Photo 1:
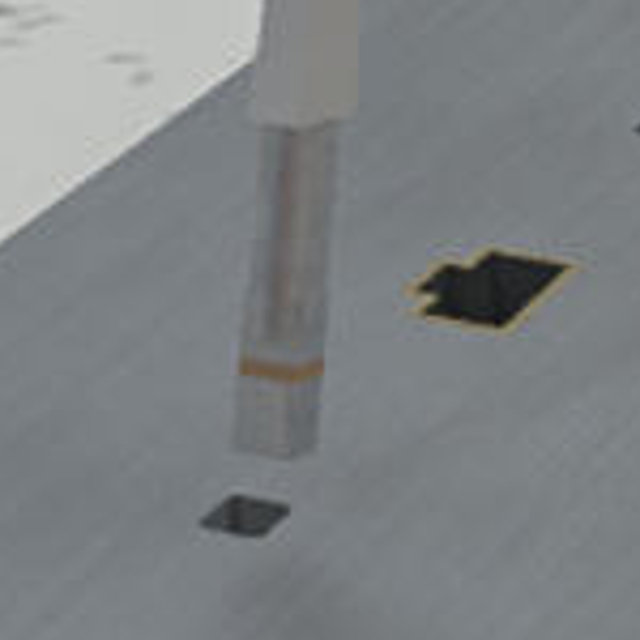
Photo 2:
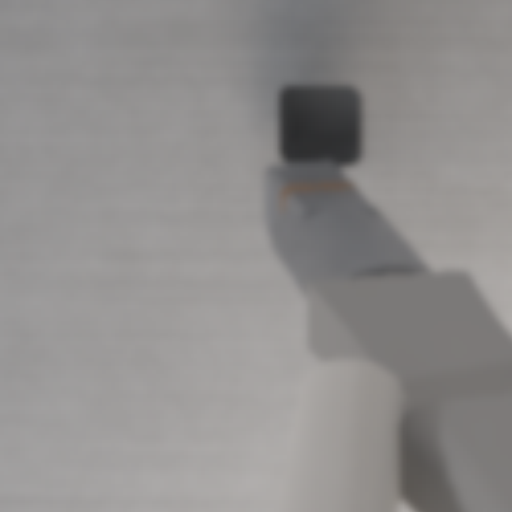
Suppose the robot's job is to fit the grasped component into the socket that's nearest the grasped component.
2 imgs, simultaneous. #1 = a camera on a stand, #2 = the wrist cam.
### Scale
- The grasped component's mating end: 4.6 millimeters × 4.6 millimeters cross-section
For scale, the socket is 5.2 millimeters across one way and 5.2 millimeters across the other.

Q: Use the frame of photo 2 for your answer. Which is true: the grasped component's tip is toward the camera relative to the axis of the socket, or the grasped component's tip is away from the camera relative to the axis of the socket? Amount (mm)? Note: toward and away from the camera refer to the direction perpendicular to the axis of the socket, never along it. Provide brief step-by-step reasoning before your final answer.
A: Photo 2: leading end at (301, 198), socket at (320, 125)
Photo 1: leading end at (273, 450), socket at (245, 516)
Let g be the gap along the axis, d the offset away from photo 2's camera, and s the offset to the right in photo 2
s ≈ 0.2 mm
In photo 2 it looks 4.6 mm out along the axis: 0.25 g + 0.97 d = 4.6
In photo 1 it looks 4.3 mm out along the axis: 0.88 g - 0.36 d + 0.31 s = 4.3
Solving: g = 6.1 mm, d = 3.2 mm
Answer: Away, 3.2 mm
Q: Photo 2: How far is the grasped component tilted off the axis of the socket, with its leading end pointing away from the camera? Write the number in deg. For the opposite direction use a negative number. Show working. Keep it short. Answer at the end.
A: Leading end at (301, 198)
30 mm back along its center line: (417, 346)
If it were straight, that would be at (252, 354)
The difference has a component of 48.9 px toward the camera
At about 18.43 px/mm, that's 48.9 / 18.43 = 2.7 mm
Its tail end leans asin(2.7 / 30) = 5° that way, so its leading end points away from the camera
Answer: 5
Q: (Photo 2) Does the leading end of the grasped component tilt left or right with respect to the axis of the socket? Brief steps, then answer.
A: Leading end at (301, 198)
30 mm back along its center line: (417, 346)
If it were straight, that would be at (252, 354)
The difference has a component of 155.4 px right
At about 19.64 px/mm, that's 155.4 / 19.64 = 7.9 mm
Its tail end leans asin(7.9 / 30) = 15° that way, so its leading end points left
Answer: Left
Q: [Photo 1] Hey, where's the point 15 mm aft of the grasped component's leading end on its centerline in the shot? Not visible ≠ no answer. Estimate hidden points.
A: (292, 235)
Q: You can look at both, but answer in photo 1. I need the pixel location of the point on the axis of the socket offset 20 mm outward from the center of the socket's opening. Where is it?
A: (229, 255)
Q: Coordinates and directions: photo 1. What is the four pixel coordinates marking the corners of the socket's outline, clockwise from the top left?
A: (193, 526), (231, 492), (296, 506), (259, 540)
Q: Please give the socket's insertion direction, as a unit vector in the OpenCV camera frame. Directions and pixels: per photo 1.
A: [0.03, 0.93, 0.38]
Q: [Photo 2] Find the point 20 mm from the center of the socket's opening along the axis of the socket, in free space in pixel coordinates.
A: (292, 212)
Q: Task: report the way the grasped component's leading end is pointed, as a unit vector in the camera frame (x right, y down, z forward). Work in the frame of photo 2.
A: [-0.27, -0.32, 0.91]
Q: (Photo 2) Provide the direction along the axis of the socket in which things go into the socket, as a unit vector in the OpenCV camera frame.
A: [0.01, -0.33, 0.94]
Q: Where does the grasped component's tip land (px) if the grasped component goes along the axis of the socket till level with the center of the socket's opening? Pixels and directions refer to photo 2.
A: (309, 172)
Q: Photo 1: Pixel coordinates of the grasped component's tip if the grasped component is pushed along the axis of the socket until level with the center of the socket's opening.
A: (278, 529)
